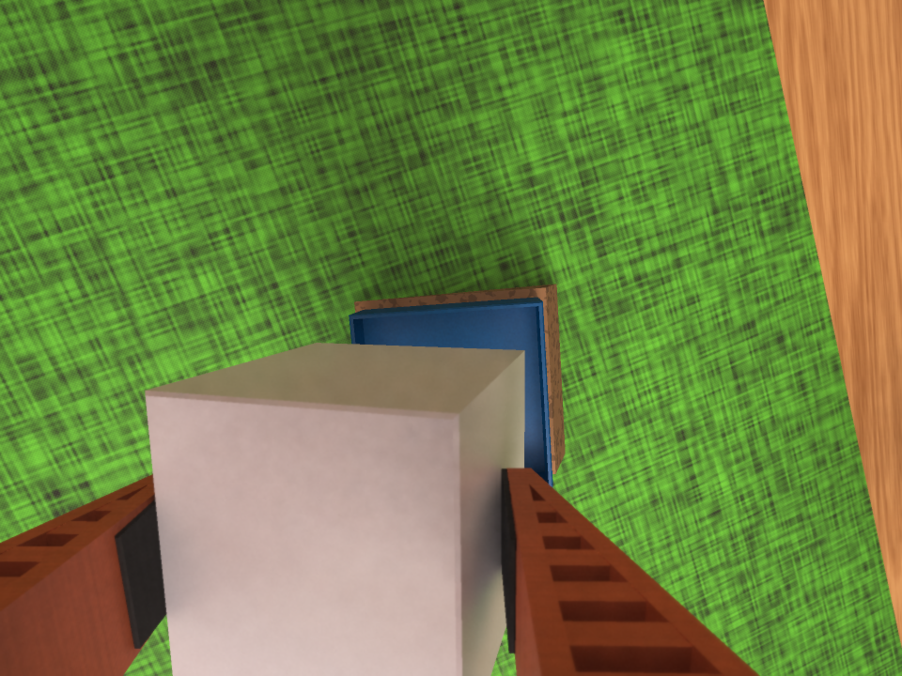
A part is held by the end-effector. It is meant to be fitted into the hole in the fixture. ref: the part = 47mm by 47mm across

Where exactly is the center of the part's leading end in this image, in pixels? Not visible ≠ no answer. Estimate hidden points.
[417, 452]
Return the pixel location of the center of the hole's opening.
[451, 403]
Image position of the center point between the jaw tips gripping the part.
[349, 516]
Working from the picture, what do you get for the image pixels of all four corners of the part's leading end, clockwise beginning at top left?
[320, 345], [522, 352], [521, 565], [329, 535]
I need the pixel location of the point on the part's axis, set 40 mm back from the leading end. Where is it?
[321, 543]
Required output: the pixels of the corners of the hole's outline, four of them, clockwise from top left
[353, 319], [538, 306], [548, 486], [370, 494]
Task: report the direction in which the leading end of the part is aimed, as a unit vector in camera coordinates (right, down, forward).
[0.30, -0.14, 0.94]
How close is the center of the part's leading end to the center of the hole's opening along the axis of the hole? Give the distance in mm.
39.5 mm
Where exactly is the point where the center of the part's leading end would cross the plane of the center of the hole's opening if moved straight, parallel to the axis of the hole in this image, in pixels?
[435, 404]
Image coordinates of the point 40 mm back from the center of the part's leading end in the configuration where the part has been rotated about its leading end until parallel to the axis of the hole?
[381, 548]
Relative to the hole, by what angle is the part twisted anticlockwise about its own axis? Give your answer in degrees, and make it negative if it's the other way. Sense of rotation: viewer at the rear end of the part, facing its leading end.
-4
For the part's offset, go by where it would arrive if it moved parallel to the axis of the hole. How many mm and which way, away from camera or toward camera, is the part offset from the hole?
1.8 mm away from the camera.
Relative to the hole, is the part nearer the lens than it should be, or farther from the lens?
Farther
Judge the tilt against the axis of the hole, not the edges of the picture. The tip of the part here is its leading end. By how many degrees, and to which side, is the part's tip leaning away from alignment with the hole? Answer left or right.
12 degrees, right
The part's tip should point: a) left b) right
a
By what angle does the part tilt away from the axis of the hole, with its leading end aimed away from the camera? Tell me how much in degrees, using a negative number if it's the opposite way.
-5
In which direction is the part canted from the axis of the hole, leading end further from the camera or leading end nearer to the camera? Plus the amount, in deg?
nearer, 5°
